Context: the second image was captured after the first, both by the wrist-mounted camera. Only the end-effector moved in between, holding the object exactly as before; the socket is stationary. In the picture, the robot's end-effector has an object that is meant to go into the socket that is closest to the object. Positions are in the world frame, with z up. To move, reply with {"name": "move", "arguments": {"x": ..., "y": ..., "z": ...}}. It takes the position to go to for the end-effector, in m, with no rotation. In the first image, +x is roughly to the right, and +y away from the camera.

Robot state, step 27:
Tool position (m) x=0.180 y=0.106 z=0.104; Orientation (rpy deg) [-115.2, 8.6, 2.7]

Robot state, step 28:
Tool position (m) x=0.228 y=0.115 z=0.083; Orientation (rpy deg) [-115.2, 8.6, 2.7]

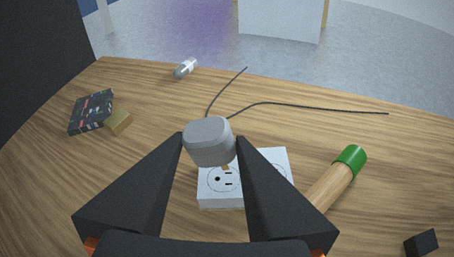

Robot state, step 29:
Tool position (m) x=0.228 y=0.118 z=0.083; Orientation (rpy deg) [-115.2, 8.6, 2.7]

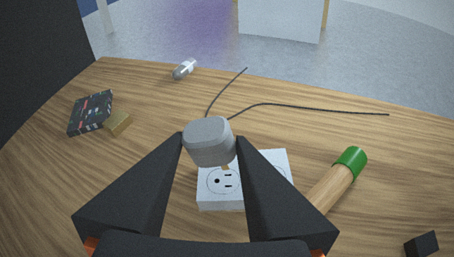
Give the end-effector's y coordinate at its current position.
0.118 m
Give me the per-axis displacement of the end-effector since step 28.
x=0.000 y=0.003 z=0.000
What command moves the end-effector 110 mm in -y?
{"name": "move", "arguments": {"x": 0.228, "y": 0.008, "z": 0.083}}
